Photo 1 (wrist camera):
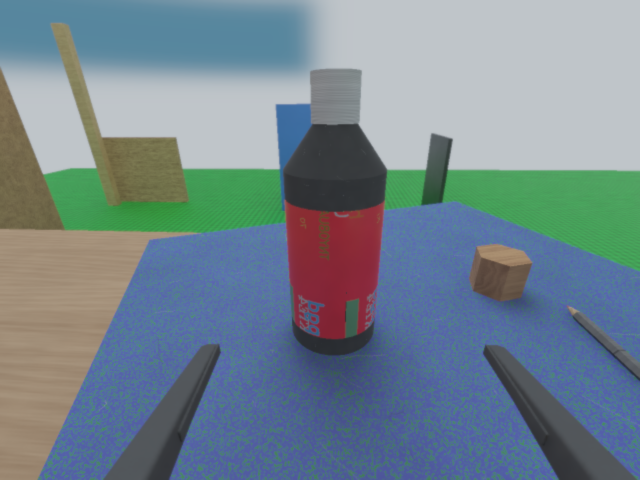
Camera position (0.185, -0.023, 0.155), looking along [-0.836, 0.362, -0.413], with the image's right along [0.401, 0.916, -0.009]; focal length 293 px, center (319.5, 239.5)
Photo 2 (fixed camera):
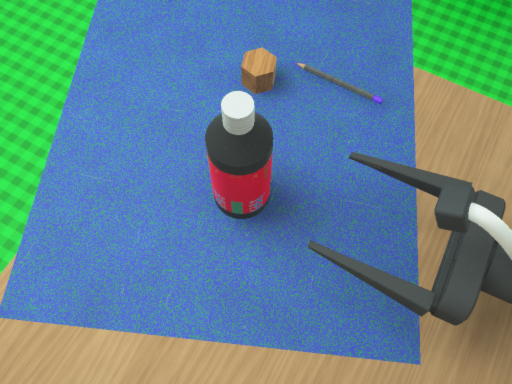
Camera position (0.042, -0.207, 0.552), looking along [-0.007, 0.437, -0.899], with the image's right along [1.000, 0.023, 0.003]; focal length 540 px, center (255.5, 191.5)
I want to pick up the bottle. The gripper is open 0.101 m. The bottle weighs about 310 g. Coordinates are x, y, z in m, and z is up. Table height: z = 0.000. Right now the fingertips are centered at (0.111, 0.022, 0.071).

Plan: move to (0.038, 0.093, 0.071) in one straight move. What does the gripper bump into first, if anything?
The bottle
